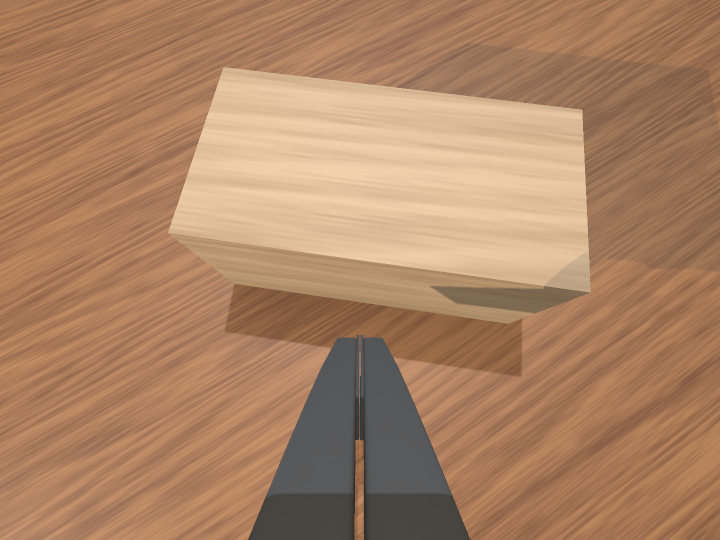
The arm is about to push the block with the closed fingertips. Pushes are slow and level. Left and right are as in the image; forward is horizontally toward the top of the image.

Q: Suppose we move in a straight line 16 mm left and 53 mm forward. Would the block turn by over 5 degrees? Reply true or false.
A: true

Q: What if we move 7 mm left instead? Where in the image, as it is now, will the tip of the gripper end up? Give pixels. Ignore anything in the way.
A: [335, 355]

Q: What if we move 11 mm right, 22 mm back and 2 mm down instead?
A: [400, 443]

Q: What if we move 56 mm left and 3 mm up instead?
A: [149, 355]

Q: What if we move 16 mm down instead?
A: [359, 359]

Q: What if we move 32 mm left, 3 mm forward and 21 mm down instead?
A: [262, 349]

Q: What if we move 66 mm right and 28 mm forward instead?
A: [584, 257]
